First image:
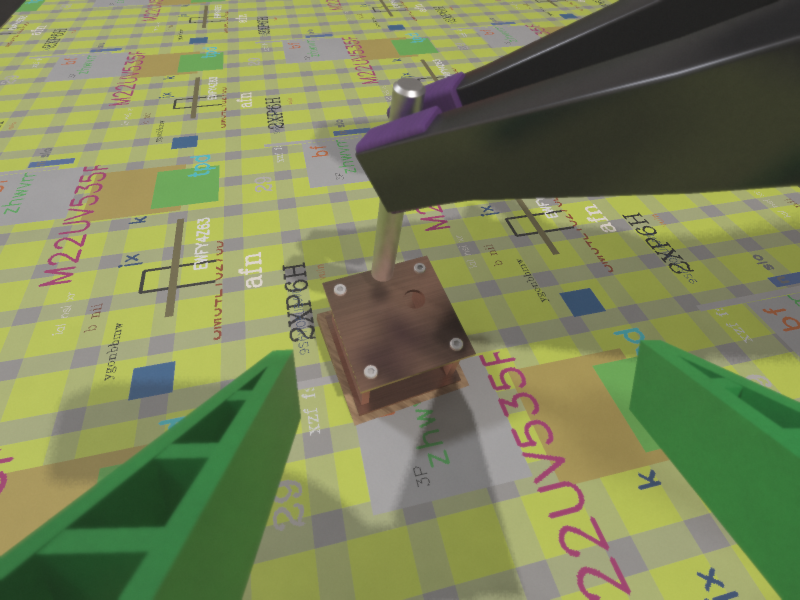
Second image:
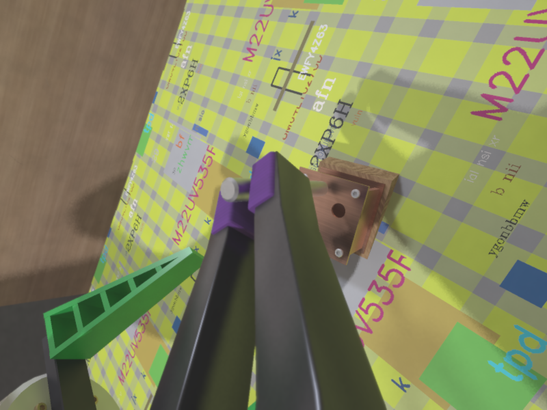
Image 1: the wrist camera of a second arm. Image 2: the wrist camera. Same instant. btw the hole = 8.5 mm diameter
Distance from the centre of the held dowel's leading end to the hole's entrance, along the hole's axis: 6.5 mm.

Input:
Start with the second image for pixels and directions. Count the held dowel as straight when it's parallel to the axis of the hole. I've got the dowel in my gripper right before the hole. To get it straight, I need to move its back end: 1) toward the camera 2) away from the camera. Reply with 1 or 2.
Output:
2
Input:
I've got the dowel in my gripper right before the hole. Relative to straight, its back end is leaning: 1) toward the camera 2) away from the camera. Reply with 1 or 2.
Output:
1
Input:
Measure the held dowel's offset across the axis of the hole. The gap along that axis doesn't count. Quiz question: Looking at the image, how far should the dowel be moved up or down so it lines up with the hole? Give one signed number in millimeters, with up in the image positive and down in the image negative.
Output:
-13.8 mm
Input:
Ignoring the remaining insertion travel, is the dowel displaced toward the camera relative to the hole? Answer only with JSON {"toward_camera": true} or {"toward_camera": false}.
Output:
{"toward_camera": false}
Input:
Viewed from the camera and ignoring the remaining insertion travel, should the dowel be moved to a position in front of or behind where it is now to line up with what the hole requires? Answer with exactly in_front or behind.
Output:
in_front
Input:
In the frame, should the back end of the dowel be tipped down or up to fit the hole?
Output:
down
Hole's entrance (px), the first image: [414, 299]
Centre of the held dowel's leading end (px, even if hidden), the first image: [381, 274]
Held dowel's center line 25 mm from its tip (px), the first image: [389, 226]
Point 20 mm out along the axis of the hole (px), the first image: [421, 269]
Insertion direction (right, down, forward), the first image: [-0.09, 0.51, 0.86]
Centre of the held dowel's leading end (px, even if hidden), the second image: [321, 188]
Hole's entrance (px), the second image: [338, 210]
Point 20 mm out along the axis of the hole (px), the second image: [320, 215]
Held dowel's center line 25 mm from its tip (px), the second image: [299, 188]
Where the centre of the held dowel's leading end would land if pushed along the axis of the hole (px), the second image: [327, 187]
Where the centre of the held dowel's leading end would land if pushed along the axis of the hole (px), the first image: [380, 283]
